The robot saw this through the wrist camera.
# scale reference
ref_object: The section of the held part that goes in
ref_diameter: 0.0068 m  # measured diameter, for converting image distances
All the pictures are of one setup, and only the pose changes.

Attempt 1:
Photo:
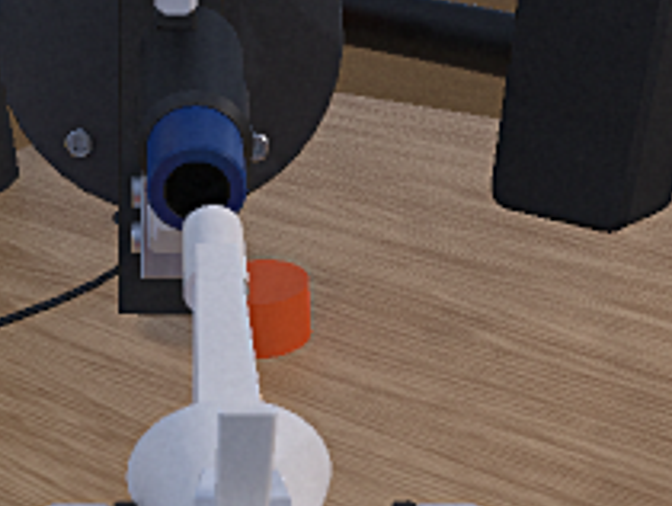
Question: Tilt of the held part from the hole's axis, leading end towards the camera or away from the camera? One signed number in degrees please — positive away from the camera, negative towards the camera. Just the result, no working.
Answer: 0.0
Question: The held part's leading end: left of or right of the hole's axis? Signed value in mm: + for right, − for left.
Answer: 1.5

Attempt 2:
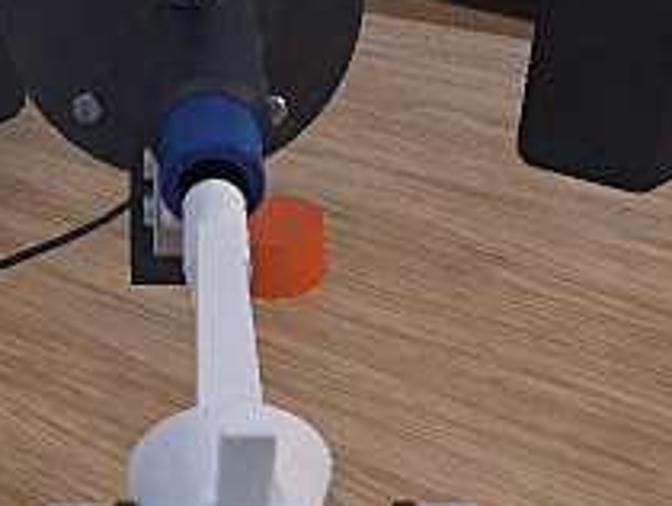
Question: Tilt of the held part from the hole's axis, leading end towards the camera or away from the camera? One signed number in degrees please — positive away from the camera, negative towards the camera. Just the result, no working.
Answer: 0.0
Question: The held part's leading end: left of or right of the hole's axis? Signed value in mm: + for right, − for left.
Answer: 0.0

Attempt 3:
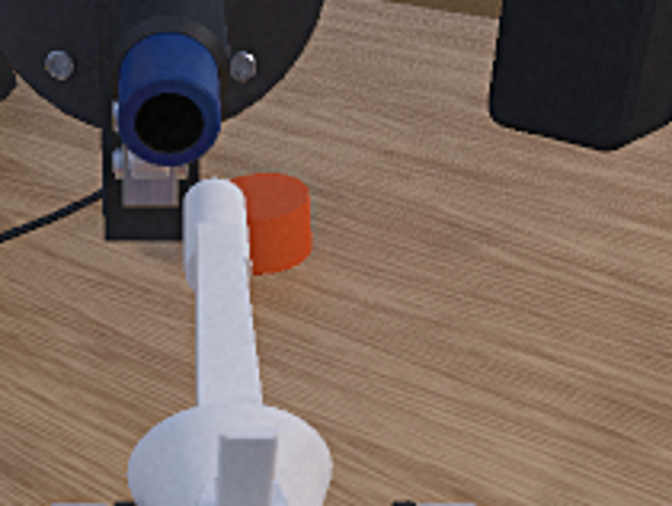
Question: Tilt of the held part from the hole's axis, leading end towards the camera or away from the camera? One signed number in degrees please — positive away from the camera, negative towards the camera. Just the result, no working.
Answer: 0.0
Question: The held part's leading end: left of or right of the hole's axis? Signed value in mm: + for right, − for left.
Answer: 4.7

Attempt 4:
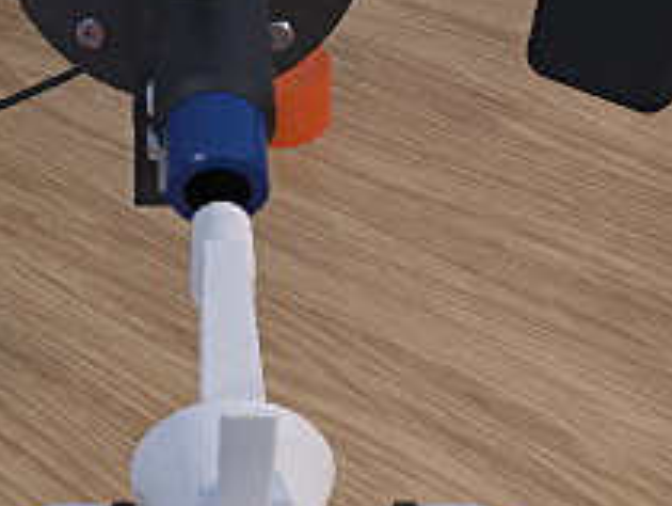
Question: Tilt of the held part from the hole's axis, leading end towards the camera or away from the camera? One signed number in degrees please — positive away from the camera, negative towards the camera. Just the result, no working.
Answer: 14.8
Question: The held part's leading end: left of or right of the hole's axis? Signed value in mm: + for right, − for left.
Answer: 0.2

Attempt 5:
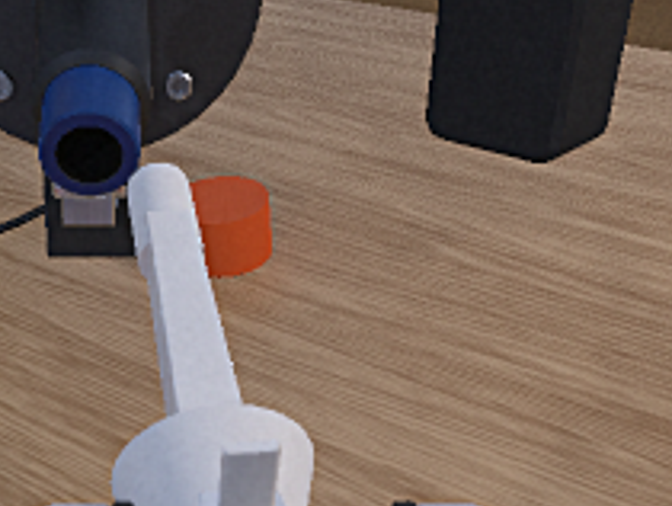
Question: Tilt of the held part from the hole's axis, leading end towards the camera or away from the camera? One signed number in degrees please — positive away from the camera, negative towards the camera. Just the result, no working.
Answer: -2.5
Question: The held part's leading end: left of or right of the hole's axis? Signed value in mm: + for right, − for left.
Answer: 7.7

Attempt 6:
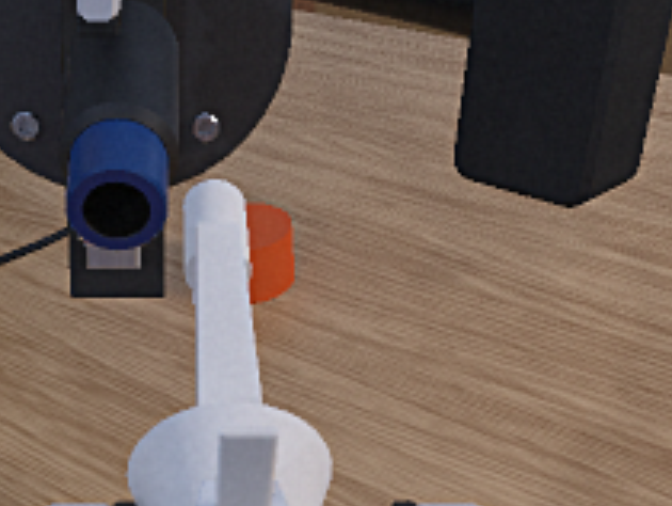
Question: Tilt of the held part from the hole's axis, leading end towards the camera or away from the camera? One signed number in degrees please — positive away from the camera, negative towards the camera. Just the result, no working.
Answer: 0.0
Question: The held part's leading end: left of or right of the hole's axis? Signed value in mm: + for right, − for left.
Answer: 11.1

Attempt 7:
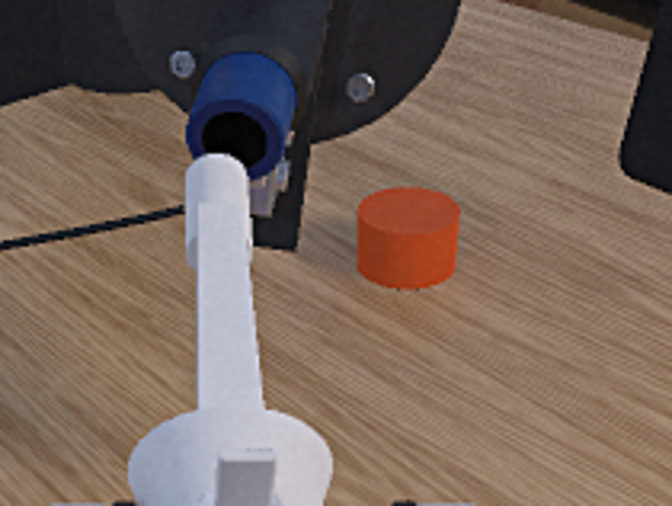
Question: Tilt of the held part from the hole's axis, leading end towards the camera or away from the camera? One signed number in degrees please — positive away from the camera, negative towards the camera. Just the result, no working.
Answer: -0.9

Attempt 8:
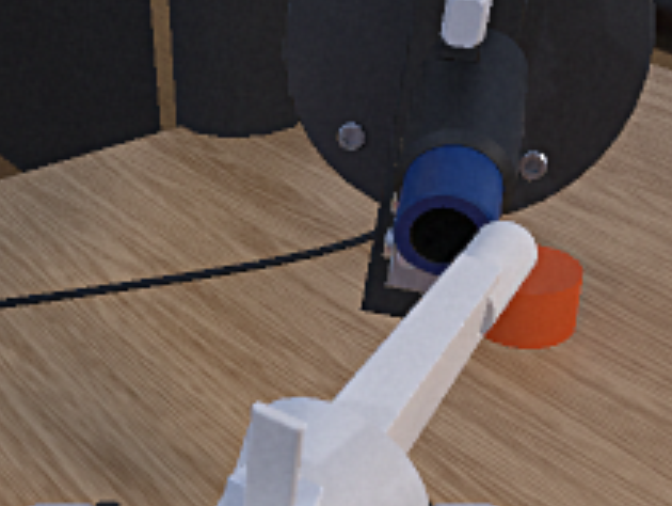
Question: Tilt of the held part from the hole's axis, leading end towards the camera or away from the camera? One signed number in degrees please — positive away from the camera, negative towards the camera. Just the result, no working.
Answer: 1.3
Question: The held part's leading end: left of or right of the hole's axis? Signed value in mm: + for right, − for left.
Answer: 7.0
